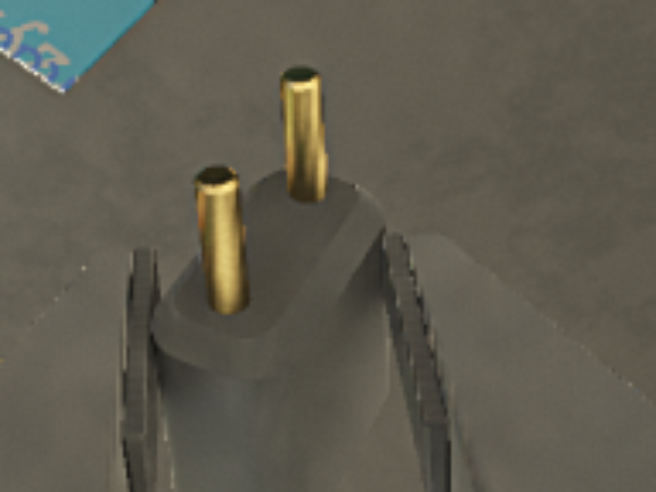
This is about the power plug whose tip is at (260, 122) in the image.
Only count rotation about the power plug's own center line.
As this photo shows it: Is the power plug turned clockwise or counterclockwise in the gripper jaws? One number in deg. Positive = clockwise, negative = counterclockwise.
29.5
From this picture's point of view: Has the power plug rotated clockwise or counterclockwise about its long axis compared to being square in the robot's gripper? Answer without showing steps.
Clockwise
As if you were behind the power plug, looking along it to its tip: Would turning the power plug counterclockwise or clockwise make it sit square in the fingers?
Clockwise
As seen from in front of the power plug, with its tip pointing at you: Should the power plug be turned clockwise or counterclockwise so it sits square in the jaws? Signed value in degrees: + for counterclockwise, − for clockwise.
29.5
